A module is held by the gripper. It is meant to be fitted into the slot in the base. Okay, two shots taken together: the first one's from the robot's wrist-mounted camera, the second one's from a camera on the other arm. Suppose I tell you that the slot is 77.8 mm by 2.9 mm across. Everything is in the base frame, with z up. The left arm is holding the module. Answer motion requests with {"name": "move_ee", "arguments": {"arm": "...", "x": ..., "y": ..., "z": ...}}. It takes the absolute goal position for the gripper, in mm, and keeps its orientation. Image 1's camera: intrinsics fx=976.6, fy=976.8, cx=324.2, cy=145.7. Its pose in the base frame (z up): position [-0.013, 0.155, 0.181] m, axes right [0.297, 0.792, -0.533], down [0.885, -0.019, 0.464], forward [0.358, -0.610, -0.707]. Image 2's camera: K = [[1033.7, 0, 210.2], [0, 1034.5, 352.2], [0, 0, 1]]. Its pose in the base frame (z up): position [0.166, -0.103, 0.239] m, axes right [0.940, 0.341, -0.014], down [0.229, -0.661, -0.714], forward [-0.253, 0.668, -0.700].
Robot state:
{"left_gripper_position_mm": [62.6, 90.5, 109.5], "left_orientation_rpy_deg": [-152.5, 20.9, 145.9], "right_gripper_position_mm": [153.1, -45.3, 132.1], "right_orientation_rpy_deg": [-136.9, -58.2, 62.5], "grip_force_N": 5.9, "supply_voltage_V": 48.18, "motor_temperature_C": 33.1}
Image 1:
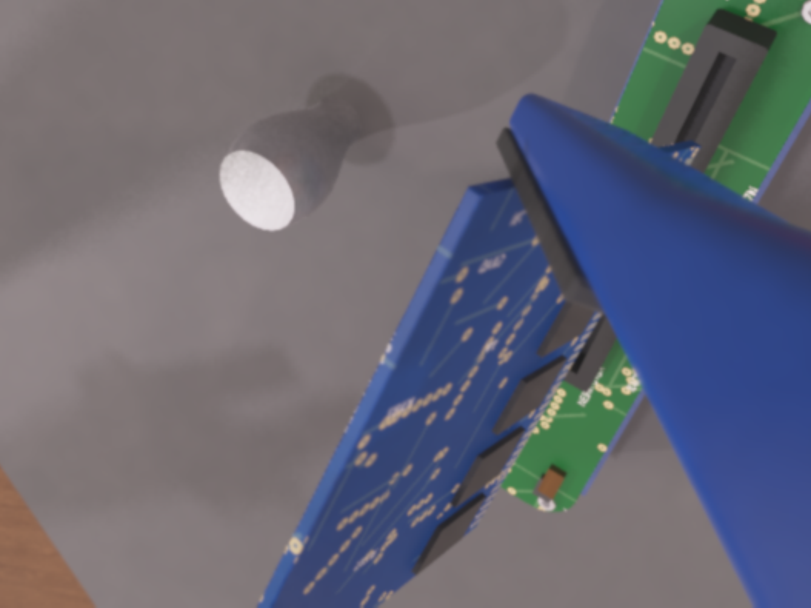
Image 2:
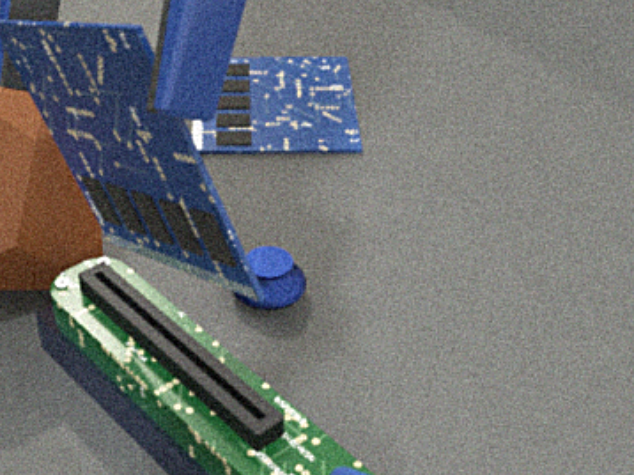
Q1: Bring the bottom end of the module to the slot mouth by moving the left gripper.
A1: {"name": "move_ee", "arguments": {"arm": "left", "x": 59.2, "y": 92.2, "z": 80.4}}
